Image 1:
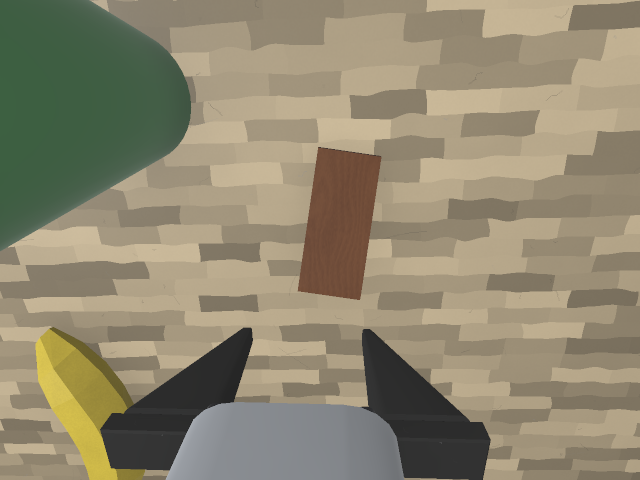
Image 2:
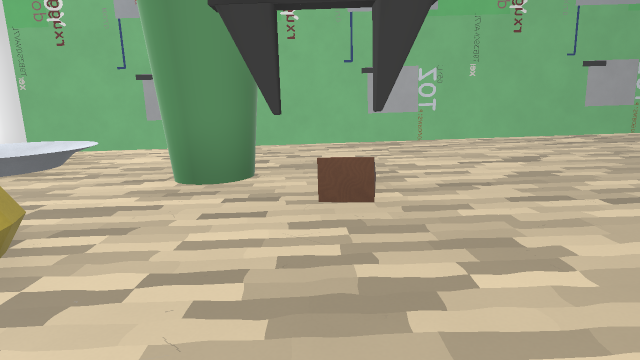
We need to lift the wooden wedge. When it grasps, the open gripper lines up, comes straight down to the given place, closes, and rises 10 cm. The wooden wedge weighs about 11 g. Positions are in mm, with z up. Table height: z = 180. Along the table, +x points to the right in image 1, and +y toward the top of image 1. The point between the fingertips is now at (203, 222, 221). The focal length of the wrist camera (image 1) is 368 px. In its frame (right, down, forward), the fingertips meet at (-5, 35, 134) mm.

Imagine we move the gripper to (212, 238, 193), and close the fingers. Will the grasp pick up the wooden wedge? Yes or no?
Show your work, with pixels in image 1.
Open fingertips: (285, 263) and (381, 264)
Their height above the table: 13 mm
Way in: clear.
The fingers overlap it by 6 mm from their tips.
Width at the pads: 26 mm
Once gripped, the pads press on it about 10° from head-on.
Weight: about 11 g
Center of mass: (336, 236), 10 mm horizontally from the middle of where it's gripped
The pads can hold that.
Answer: Yes

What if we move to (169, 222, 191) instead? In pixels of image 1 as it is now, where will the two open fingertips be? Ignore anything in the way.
(191, 293) and (280, 294)
